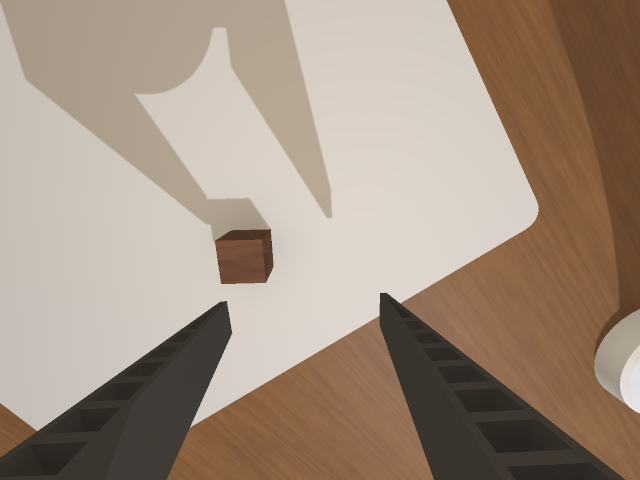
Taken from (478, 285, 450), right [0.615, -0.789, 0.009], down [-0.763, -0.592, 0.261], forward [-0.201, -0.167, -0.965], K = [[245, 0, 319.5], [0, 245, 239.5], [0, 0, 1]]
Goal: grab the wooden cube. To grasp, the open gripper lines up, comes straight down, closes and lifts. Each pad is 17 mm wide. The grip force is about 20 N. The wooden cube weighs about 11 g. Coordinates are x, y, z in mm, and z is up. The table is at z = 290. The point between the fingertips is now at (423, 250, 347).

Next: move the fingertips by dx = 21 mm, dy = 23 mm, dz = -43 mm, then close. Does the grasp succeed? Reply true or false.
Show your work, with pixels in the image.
Open fingertips: (240, 233) and (357, 227)
Their height above the table: 13 mm
Way in: a finger hits the wooden cube at (228, 240).
Answer: false
